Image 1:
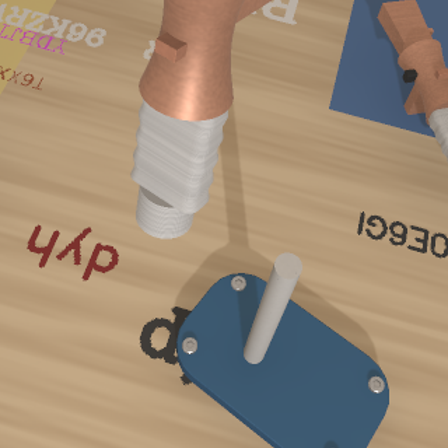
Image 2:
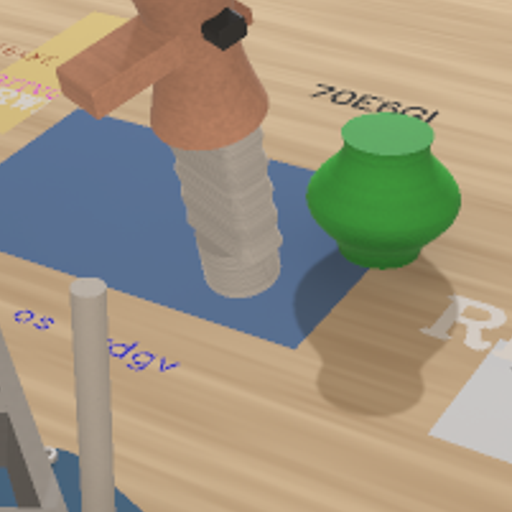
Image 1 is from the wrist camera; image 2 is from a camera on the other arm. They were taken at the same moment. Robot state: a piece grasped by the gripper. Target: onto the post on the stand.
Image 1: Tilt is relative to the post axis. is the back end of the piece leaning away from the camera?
yes

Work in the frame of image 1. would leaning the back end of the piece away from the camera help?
no

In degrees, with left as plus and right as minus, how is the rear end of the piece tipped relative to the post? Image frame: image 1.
-2°

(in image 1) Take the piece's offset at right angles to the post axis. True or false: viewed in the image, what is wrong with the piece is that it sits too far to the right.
False
